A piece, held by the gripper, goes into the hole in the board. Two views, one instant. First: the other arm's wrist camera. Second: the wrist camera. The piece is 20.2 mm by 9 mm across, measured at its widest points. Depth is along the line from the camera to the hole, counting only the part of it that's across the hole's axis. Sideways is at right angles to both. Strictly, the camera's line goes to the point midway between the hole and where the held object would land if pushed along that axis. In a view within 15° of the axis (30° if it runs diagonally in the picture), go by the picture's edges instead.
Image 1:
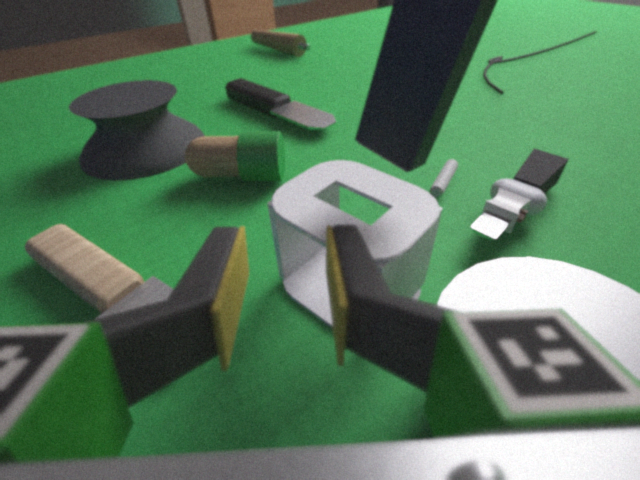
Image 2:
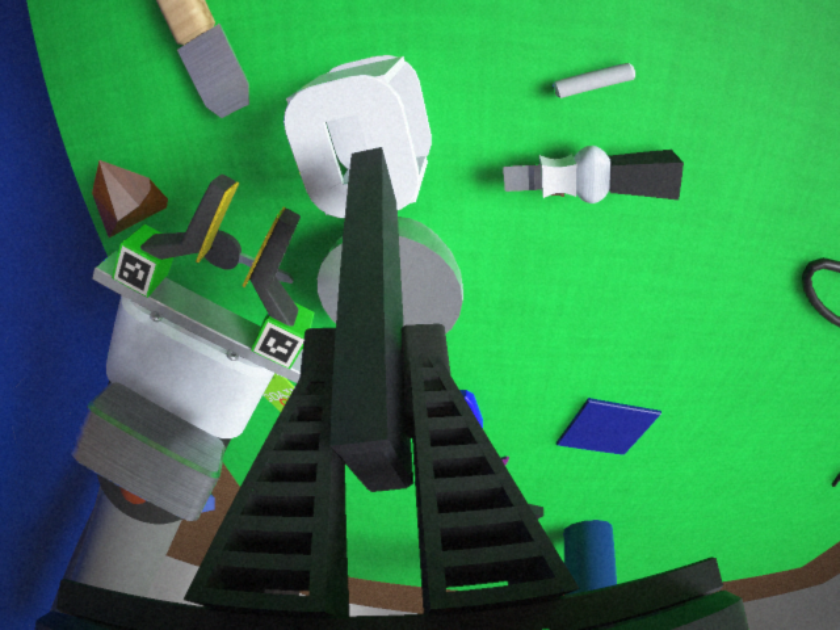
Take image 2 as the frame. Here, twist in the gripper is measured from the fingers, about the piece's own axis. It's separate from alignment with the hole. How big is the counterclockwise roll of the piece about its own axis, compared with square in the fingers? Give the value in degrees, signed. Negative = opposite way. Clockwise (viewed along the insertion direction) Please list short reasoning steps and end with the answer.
Across its tip, its midline runs from [364, 179] to [385, 174]
Square in the fingers, that would run from [363, 177] to [386, 176]
So it's rolled about 12° counterclockwise
Final answer: 12
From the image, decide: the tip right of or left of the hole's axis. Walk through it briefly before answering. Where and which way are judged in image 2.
Tip at [375, 176], hole at [349, 150]
Gap along the axis ≈ 13.4 mm
Pushed straight in, it lands at [383, 159]
Its miss has a component of 33.6 px right
Scale that way ≈ 3.07 px/mm
Offset = 33.6 / 3.07 = 10.9 mm
Final answer: right
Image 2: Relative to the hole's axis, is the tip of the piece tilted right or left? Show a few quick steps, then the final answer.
Tip at [375, 176]
50 mm back along its center line: [373, 299]
If it were straight, that would be at [326, 276]
The difference has a component of 53.4 px right
At about 4.66 px/mm, that's 53.4 / 4.66 = 11.5 mm
Its tail end leans asin(11.5 / 50) = 13° that way, so its tip points left
Final answer: left
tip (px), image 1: [388, 155]
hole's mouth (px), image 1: [352, 200]
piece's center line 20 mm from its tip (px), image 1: [412, 87]
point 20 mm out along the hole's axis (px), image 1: [354, 142]
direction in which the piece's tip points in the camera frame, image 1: [-0.20, 0.74, 0.64]
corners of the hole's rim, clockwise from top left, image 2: [323, 122], [357, 114], [375, 179], [342, 184]
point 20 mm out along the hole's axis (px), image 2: [332, 176]
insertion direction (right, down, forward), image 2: [0.13, -0.66, 0.74]
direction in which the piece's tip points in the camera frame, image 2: [-0.07, -0.75, 0.66]
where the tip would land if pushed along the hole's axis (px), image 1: [384, 192]
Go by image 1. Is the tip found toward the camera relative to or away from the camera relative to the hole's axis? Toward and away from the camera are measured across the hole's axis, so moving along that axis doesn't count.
away
